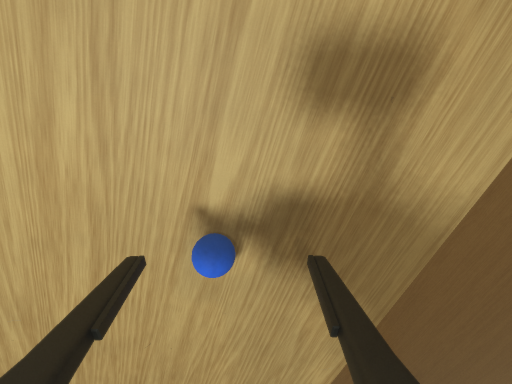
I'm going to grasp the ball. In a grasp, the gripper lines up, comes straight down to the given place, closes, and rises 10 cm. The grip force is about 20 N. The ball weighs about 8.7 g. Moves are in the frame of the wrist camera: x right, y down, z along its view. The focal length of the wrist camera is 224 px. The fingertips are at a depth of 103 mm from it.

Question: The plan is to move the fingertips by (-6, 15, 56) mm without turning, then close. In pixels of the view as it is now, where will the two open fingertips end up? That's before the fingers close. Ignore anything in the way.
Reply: (175, 256) and (280, 256)

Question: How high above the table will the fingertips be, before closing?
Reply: 15 mm

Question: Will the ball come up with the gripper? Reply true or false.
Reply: true
